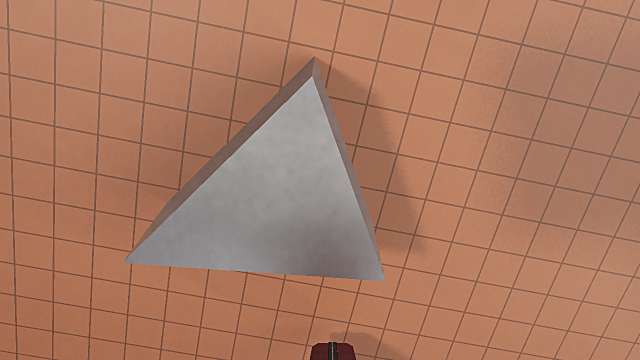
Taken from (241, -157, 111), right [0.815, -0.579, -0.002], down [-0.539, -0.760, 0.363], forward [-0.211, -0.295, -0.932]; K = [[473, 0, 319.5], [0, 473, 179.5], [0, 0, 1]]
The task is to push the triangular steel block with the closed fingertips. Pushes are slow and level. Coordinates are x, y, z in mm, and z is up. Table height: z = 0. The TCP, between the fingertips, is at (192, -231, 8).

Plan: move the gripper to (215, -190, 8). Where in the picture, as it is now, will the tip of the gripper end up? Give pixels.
(309, 188)

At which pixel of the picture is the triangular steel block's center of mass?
(278, 185)

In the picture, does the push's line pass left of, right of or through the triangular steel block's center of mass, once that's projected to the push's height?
Right of it

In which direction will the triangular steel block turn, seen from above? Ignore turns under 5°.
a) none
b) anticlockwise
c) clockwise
b

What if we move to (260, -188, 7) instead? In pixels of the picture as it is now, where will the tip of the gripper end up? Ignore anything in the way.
(472, 69)
